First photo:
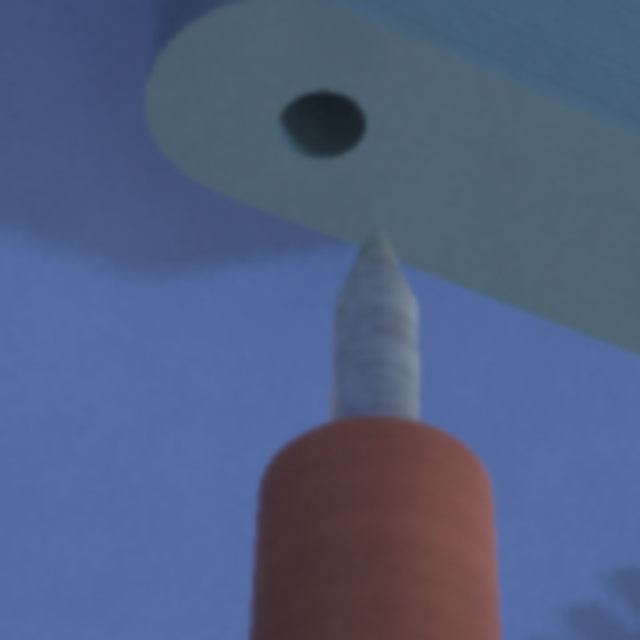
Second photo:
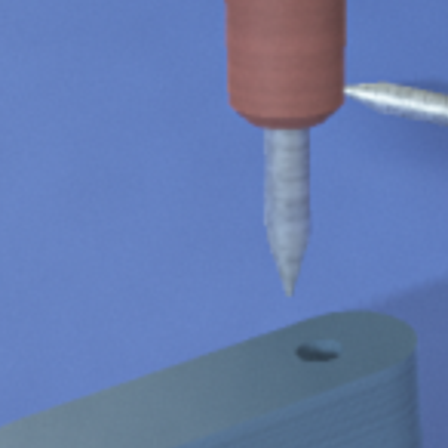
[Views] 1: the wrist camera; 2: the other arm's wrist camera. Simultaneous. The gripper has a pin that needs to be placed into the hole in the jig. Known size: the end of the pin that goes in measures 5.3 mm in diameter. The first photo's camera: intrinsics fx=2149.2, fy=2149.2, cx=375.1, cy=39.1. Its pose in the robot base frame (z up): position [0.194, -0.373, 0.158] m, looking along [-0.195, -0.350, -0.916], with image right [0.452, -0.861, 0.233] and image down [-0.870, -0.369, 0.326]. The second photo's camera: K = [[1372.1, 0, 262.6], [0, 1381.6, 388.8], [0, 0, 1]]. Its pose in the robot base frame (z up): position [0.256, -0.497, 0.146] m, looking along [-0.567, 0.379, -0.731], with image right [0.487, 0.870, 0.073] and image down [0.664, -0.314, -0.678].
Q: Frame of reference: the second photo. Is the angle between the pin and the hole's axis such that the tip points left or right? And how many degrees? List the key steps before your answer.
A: Tip at (289, 295)
30 mm back along its center line: (286, 48)
If it were straight, that would be at (264, 50)
The difference has a component of 22.1 px right
At about 8.97 px/mm, that's 22.1 / 8.97 = 2.5 mm
Its back end leans asin(2.5 / 30) = 5° that way, so its tip points left
=> left, 5 degrees
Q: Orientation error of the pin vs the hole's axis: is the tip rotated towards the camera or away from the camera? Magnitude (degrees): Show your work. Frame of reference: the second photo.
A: Tip at (289, 295)
30 mm back along its center line: (286, 48)
If it were straight, that would be at (264, 50)
The difference has a component of 1.3 px away from the camera
At about 2.44 px/mm, that's 1.3 / 2.44 = 0.5 mm
Its back end leans asin(0.5 / 30) = 1° that way, so its tip points towards the camera
=> towards, 1 degree
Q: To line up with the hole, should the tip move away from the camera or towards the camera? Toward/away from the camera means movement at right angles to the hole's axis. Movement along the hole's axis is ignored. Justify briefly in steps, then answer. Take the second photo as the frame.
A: The second photo: tip at (289, 295), hole at (320, 350)
The first photo: tip at (375, 229), hole at (322, 125)
Let g be the gap along the axis, d the offset away from the second photo's camera, and s the offset to the right in the second photo
s ≈ -3.1 mm
In the second photo it looks 7.0 mm out along the axis: 0.89 g + 0.46 d = 7.0
In the first photo it looks 3.1 mm across the axis (right is positive): -0.87 d - 0.5 s = 3.1
Solving: g = 8.8 mm, d = -1.8 mm
=> away
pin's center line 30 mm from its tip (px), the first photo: (375, 581)
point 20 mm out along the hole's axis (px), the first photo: (335, 335)
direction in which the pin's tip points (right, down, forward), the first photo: [0.00, -0.57, 0.83]
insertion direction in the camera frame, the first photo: [-0.06, -0.61, 0.79]
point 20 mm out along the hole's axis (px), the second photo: (306, 201)
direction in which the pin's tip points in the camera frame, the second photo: [0.02, 0.88, 0.47]
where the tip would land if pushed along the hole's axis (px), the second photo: (296, 359)
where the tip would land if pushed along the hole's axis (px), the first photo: (368, 142)
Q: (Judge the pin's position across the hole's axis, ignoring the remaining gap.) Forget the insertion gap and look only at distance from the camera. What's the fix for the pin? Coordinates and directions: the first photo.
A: Move it toward the camera.
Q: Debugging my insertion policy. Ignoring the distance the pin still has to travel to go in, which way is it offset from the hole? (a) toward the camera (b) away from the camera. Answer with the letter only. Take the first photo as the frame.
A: b
